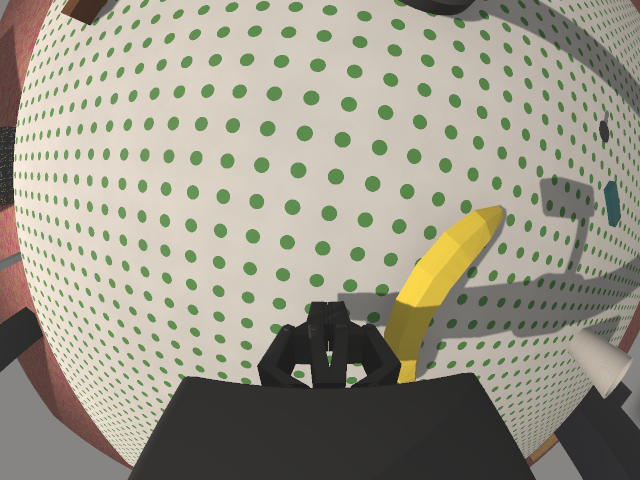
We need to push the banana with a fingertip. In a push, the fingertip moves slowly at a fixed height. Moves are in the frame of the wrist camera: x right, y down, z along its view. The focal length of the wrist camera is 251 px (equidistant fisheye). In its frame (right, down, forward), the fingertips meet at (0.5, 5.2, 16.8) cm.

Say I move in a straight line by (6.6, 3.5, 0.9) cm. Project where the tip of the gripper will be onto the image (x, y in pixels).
(409, 350)

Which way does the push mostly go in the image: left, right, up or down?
right

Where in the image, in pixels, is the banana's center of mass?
(427, 306)

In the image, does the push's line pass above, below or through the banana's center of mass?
Below it

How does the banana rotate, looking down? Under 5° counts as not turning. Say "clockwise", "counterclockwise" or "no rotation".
counterclockwise

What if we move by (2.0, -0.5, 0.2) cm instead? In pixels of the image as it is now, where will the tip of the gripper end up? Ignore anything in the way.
(356, 306)

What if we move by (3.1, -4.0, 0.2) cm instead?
(373, 256)

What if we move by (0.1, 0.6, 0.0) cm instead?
(328, 322)

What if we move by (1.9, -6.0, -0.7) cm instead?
(358, 227)
